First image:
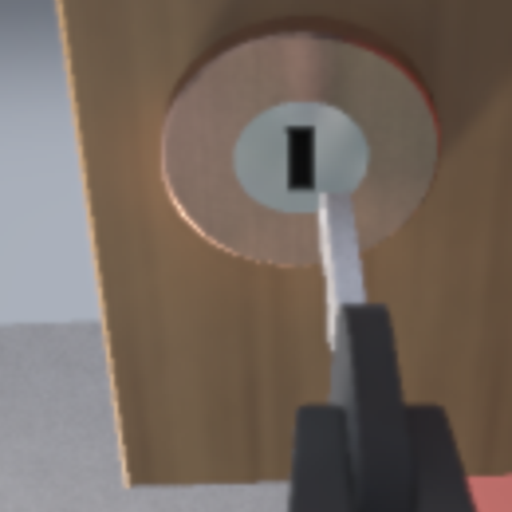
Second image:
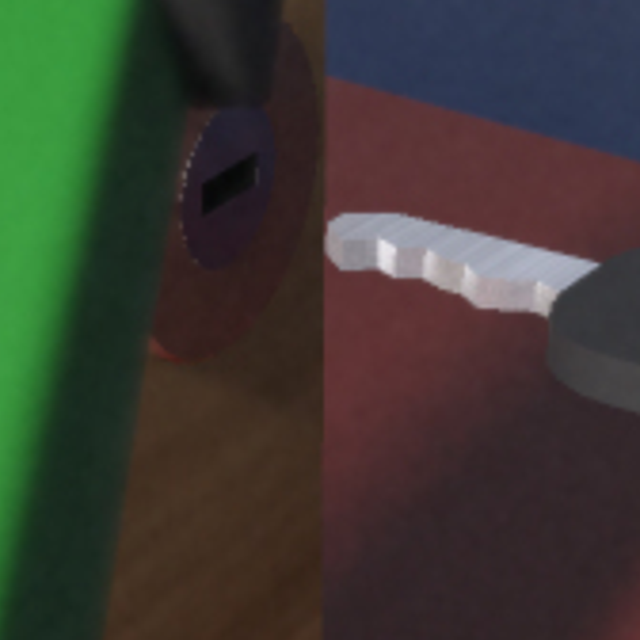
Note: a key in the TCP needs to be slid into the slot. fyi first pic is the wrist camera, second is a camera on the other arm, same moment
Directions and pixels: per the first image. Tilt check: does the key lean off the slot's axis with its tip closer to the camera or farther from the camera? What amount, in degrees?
Closer, 2.1°
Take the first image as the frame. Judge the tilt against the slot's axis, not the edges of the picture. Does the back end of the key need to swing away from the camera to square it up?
No
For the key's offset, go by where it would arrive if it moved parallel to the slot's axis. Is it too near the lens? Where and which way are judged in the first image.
Yes
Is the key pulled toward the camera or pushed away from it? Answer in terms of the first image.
pulled
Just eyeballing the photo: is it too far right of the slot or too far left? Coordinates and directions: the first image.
It's too far right.
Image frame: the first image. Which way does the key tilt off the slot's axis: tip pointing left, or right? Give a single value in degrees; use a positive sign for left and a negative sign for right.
0.7
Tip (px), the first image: (332, 203)
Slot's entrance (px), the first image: (300, 159)
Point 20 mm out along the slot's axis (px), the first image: (309, 287)
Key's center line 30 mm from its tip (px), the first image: (360, 440)
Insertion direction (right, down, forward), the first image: [-0.01, -0.67, 0.74]
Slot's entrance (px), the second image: (229, 183)
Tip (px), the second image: (334, 233)
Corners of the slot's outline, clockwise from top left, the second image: (201, 183), (256, 151), (256, 184), (201, 217)
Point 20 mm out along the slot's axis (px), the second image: (453, 231)
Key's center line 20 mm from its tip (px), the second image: (561, 291)
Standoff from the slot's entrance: 9 mm
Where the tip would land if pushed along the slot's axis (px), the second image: (236, 211)
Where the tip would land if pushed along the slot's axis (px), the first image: (327, 149)
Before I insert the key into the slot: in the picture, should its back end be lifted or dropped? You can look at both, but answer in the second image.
Lifted
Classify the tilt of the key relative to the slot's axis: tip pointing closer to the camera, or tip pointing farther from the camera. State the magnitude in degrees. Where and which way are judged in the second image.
Farther, 1.4°
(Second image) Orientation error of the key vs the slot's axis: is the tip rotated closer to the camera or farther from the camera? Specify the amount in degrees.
Farther, 1.4°
